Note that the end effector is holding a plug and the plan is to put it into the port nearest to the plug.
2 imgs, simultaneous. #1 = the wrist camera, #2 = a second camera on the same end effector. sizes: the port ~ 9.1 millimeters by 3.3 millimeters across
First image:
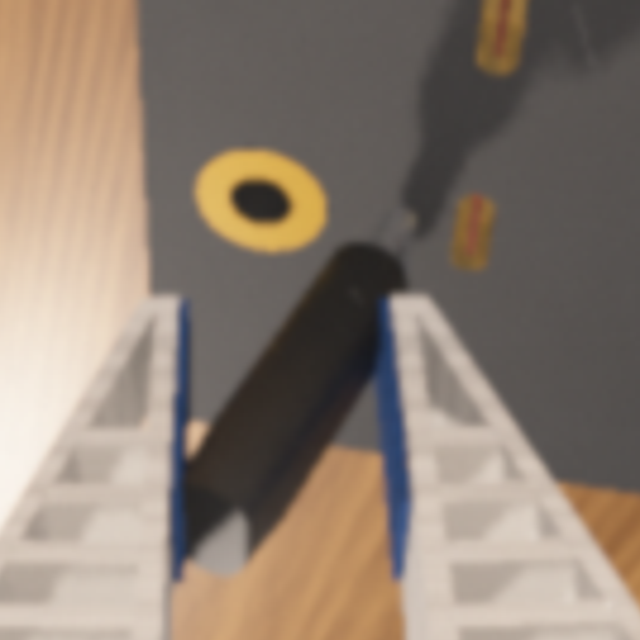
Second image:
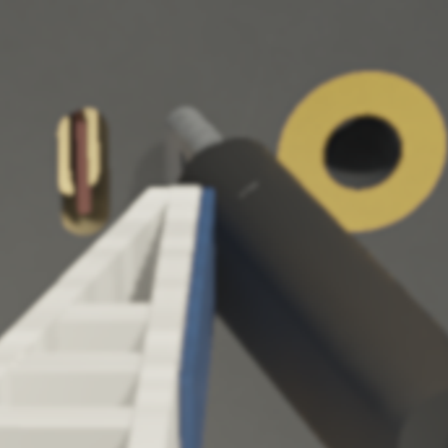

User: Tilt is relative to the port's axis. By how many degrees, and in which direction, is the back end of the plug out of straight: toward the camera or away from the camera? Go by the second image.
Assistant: 9°, away from the camera
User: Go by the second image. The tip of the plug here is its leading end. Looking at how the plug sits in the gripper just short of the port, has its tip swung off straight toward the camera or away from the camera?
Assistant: Its tip has swung 9° toward the camera.
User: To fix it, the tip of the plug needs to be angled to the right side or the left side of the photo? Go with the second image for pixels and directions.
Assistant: It needs to be angled to the right side.
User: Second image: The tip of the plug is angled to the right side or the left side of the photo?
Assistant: It is angled to the left side.
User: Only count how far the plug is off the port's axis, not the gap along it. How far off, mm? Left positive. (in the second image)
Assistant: -6 mm
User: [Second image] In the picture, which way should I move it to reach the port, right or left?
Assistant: left
